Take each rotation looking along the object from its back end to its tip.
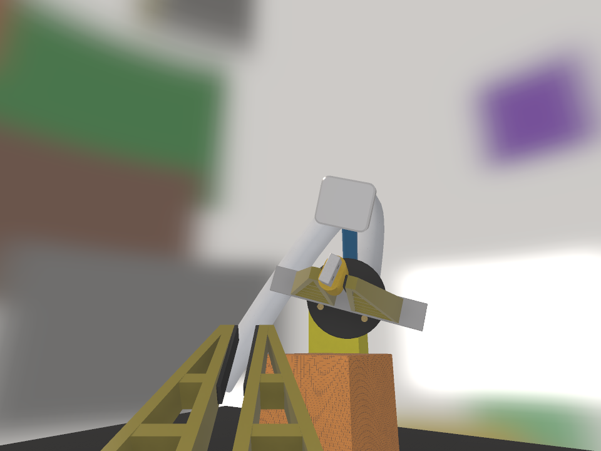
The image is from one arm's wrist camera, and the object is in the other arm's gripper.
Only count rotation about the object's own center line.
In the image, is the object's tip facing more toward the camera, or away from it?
toward
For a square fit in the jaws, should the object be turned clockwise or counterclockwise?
clockwise
